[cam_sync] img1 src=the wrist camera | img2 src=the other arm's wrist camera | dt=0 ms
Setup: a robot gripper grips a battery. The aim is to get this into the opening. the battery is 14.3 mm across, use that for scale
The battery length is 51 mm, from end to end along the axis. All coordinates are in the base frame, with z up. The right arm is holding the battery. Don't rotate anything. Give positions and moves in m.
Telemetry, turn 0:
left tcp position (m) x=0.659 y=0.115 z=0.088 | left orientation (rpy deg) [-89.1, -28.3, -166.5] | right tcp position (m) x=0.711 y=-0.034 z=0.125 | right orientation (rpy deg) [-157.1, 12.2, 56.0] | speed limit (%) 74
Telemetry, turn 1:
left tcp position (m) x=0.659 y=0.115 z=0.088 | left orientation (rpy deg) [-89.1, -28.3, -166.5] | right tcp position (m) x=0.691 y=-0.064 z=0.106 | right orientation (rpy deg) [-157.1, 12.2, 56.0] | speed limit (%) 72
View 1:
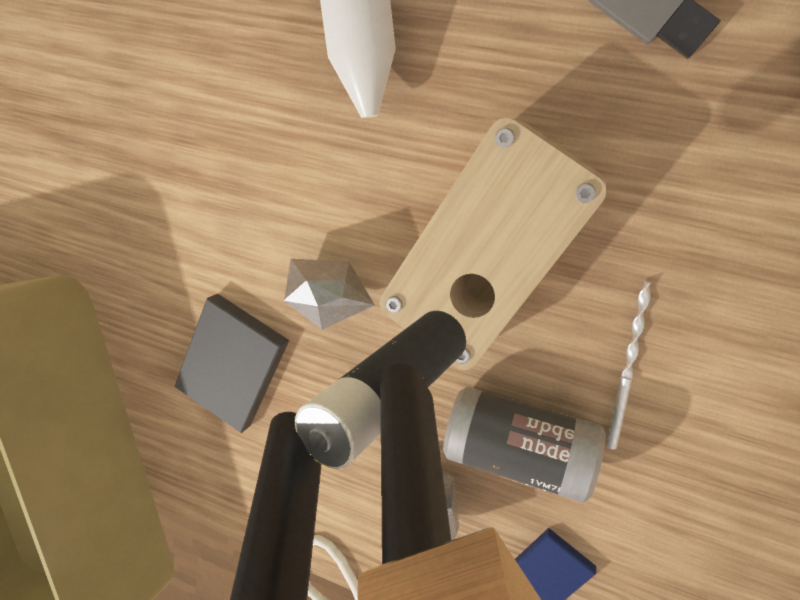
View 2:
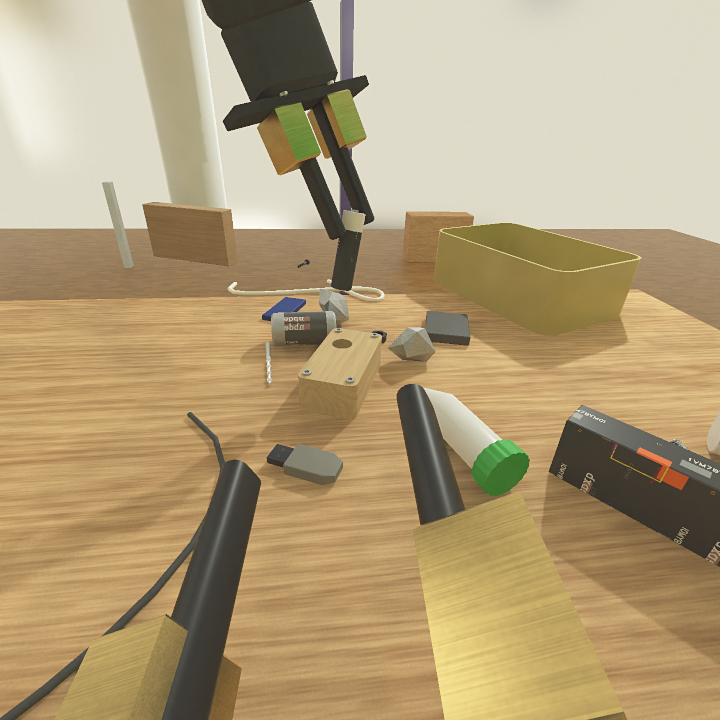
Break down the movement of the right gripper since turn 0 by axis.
x=-0.020 y=-0.030 z=-0.019
